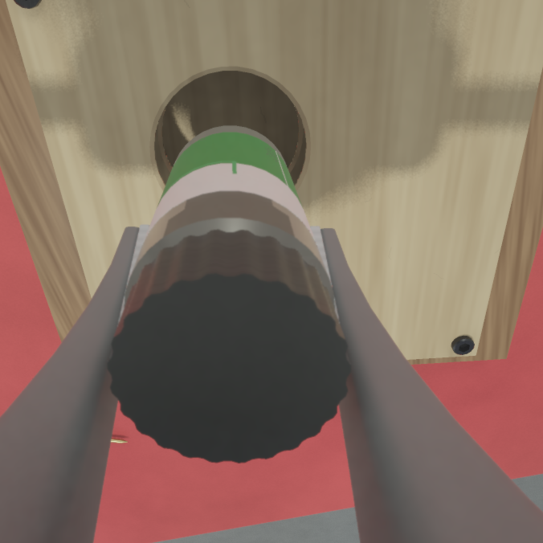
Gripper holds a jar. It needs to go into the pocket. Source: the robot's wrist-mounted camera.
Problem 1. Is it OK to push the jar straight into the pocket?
No. Tilt the jar's rear end 3 degrees to the far side, pivoting on its leading end. Move the jar 0.71 cm to the near side. Then guide it straight in.

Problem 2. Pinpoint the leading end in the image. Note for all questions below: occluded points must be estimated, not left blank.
[229, 183]

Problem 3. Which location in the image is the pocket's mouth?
[229, 153]

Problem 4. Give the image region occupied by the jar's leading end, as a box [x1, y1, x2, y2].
[179, 132, 280, 230]

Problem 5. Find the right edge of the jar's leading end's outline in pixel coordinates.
[280, 184]

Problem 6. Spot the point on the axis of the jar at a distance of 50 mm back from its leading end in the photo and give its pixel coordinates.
[229, 272]

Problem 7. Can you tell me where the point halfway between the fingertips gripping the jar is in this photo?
[229, 243]

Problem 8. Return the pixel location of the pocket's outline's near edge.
[230, 71]

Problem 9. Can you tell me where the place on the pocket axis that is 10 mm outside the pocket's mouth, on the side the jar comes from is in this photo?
[229, 165]

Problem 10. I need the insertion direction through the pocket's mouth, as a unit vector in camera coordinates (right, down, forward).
[0.02, -0.52, 0.85]

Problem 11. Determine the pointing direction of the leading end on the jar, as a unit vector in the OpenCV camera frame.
[0.02, -0.48, 0.88]

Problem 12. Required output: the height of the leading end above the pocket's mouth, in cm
0.34 cm

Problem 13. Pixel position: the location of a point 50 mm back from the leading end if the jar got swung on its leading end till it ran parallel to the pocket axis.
[228, 284]

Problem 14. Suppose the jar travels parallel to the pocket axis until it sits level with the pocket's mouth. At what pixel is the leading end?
[229, 179]
